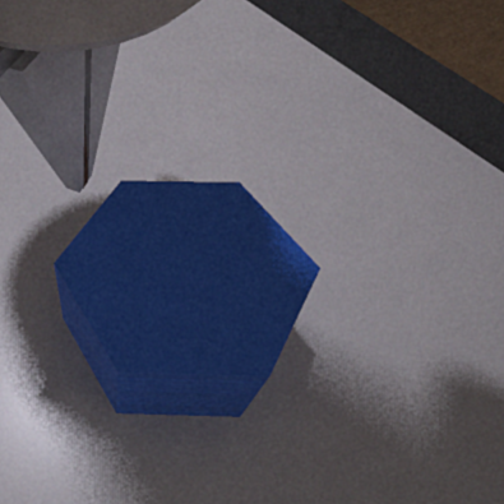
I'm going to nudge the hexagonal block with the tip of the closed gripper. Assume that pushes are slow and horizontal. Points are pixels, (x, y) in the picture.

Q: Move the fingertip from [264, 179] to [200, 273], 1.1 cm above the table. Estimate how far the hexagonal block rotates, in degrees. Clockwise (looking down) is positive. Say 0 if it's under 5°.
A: 0
